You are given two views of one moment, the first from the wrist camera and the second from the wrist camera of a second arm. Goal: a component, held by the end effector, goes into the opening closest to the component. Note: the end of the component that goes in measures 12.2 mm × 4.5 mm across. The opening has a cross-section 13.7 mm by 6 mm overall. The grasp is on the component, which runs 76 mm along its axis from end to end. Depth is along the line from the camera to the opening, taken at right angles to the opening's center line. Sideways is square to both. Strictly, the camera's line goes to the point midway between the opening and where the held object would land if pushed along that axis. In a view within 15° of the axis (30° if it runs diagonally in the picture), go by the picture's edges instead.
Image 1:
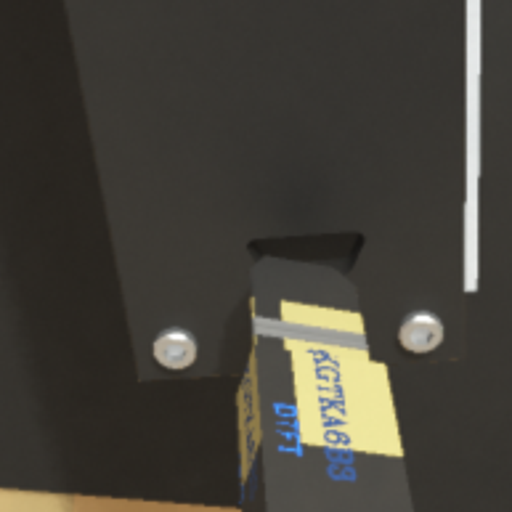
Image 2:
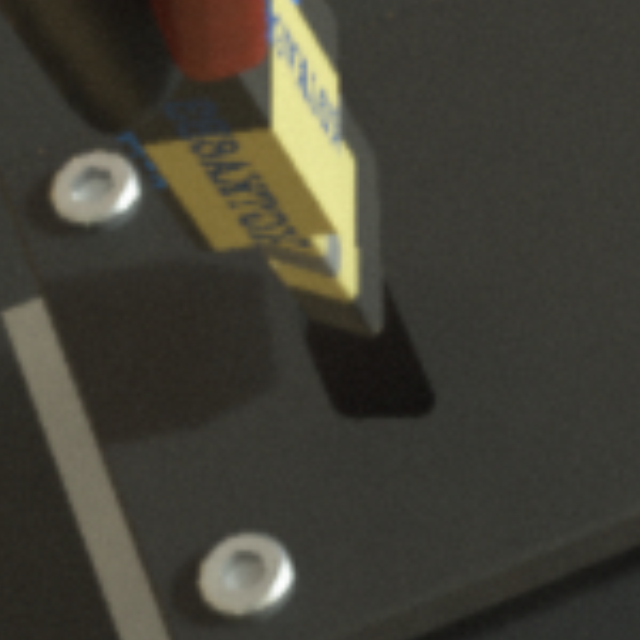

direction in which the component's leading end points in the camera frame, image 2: [0.12, 0.41, 0.91]
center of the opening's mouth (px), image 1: (307, 257)
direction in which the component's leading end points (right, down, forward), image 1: [-0.07, -0.66, 0.75]

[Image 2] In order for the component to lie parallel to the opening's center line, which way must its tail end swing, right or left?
right

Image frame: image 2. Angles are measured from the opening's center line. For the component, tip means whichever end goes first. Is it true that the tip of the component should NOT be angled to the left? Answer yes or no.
no
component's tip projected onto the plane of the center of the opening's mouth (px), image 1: (295, 248)
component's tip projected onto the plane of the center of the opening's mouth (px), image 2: (372, 316)
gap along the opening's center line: 5.1 mm
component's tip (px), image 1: (295, 272)
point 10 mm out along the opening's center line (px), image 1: (308, 306)
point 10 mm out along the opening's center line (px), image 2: (324, 253)

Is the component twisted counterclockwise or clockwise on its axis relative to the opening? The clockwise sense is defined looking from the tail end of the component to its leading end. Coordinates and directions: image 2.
clockwise

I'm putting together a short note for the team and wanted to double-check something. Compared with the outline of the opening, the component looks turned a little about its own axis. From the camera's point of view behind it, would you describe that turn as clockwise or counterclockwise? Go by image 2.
Clockwise

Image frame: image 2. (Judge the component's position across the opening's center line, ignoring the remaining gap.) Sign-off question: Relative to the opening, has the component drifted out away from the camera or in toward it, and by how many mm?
Out away from the camera, 1.3 mm

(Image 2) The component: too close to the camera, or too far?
Too far

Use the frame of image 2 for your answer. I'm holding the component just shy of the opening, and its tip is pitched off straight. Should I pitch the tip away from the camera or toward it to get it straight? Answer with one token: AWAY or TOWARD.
TOWARD

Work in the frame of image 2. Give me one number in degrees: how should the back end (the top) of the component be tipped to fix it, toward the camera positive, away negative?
-4°
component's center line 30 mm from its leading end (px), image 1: (320, 475)
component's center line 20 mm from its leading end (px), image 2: (256, 115)

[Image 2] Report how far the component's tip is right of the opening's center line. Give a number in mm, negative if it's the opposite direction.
1.3

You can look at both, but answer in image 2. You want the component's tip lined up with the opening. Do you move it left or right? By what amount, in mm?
left, 1.3 mm
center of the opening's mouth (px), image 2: (357, 340)
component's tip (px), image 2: (356, 272)

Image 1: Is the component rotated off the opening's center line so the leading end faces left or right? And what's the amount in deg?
left, 4 degrees

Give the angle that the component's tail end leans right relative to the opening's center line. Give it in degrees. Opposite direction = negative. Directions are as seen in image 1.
4

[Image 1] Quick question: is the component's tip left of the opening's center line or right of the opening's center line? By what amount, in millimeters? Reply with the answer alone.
left, 1.3 mm

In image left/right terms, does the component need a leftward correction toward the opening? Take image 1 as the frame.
No

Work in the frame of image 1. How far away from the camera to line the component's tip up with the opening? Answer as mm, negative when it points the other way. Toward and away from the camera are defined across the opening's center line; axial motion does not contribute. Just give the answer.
1.3

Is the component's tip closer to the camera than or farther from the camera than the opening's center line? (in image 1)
closer
